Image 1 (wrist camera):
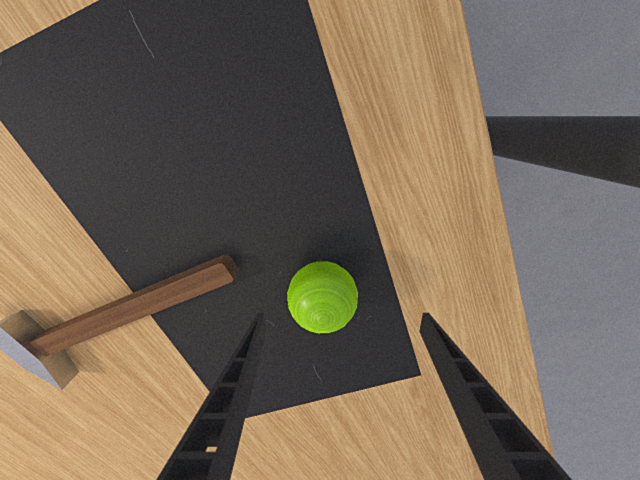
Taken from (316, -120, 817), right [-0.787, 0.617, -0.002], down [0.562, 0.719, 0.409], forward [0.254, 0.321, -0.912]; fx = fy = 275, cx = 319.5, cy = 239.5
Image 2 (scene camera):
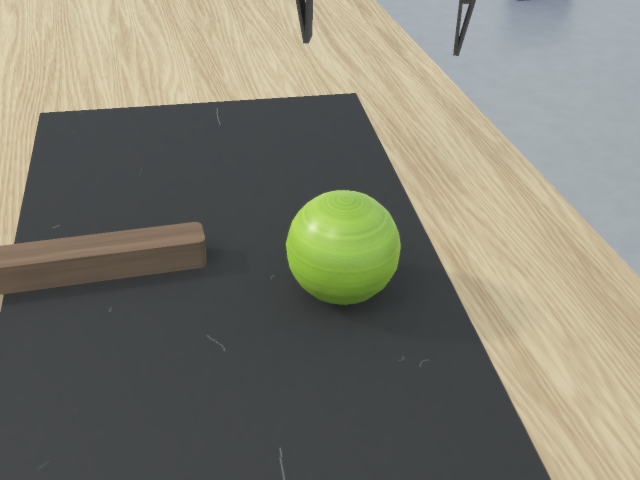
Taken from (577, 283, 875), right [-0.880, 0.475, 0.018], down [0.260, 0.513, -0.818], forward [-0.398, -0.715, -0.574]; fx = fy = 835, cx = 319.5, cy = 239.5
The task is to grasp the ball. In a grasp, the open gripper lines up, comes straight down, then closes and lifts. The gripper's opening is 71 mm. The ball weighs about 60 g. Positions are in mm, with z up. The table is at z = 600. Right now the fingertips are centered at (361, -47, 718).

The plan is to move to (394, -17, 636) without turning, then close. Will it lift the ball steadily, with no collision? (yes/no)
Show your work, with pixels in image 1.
Open fingertips: (278, 296) and (368, 295)
Their height above the table: 36 mm
Way in: clear.
The fingers overlap it by 22 mm from their tips.
Width at the pads: 54 mm
Once gripped, the pads press on it about 10° from head-on.
Weight: about 60 g
Center of mass: (322, 296), 6 mm horizontally from the middle of where it's gripped
The pads can hold that.
Answer: yes

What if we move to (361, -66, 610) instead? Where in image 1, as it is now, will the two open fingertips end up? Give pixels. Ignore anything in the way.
(273, 214) and (363, 213)

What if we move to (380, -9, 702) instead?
(290, 360) and (415, 360)

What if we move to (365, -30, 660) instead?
(292, 281) and (399, 281)

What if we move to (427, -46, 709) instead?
(179, 371) and (309, 371)
